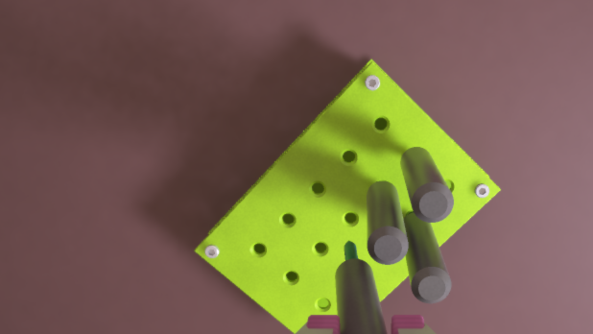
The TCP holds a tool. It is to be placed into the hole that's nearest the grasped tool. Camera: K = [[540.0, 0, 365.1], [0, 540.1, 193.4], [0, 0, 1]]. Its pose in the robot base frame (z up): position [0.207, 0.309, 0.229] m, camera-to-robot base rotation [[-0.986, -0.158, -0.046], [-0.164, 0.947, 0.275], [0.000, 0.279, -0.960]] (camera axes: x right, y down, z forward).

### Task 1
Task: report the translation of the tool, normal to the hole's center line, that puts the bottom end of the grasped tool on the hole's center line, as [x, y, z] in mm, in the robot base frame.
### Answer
[0.2, -1.0, 0.0]
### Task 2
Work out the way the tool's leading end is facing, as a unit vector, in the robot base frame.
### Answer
[0.08, 0.03, -1.00]
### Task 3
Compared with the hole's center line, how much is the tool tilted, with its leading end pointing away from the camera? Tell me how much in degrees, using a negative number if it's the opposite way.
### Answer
1
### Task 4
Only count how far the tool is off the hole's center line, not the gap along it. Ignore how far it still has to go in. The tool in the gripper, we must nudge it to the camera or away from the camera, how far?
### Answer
To the camera, 1.1 mm.
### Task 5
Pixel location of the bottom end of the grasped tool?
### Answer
(349, 241)
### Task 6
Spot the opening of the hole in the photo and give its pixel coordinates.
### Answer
(350, 219)
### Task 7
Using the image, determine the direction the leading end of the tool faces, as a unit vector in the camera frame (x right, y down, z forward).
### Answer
[-0.08, -0.26, 0.96]
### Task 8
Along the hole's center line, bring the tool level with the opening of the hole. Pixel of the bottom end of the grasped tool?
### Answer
(350, 221)
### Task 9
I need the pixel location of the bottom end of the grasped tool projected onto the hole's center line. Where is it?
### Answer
(348, 238)
